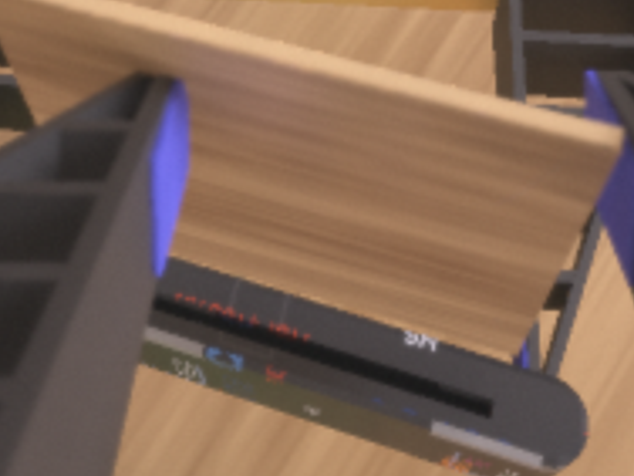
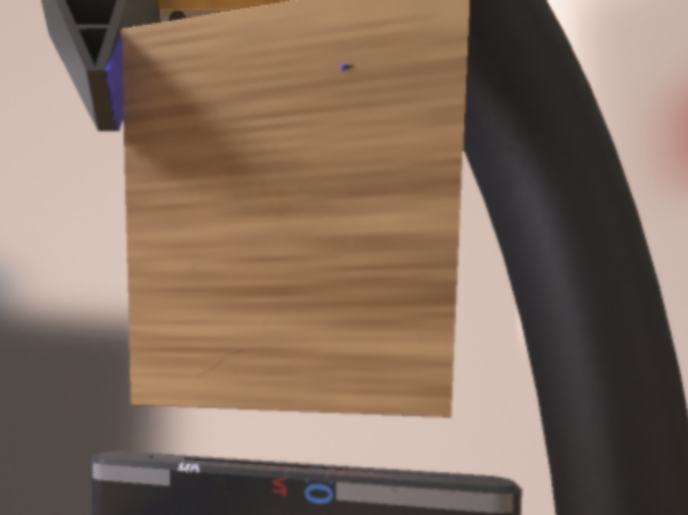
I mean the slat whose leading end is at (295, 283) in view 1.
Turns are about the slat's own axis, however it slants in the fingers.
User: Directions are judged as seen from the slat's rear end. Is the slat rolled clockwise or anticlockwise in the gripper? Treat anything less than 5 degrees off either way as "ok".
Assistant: Clockwise

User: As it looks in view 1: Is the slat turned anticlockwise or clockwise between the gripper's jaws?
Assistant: Clockwise

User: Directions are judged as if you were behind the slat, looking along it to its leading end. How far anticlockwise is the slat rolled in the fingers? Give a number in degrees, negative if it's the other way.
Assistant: -14
